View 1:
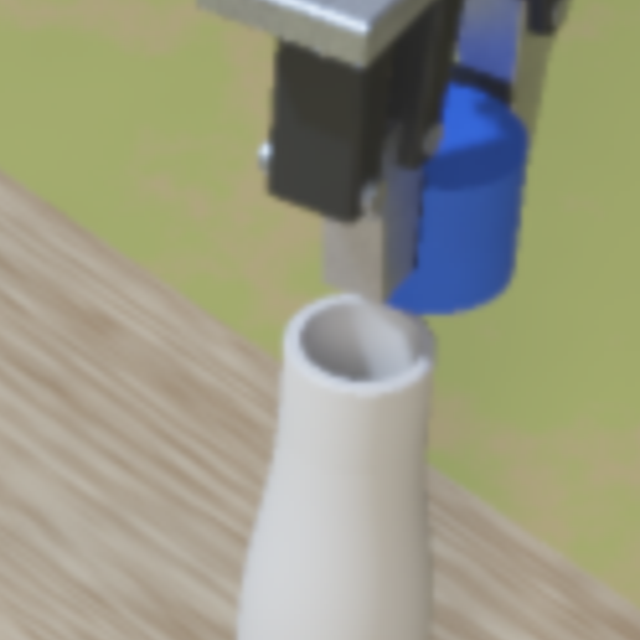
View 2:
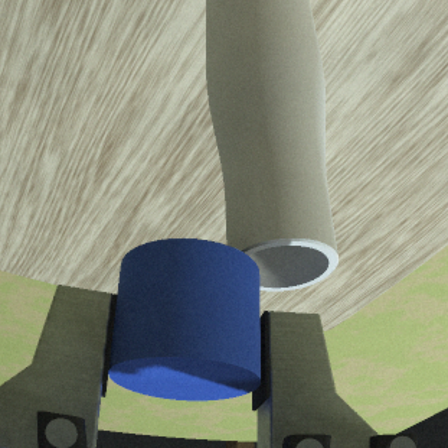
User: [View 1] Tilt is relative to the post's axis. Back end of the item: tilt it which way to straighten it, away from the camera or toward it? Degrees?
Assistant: Toward the camera, 3°
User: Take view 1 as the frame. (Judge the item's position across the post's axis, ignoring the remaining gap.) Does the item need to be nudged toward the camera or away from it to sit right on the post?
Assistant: Toward it
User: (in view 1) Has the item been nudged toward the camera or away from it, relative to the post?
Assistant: Away from it
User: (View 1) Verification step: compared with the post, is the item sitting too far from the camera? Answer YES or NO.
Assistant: YES
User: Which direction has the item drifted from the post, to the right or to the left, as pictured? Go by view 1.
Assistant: It has drifted to the right.
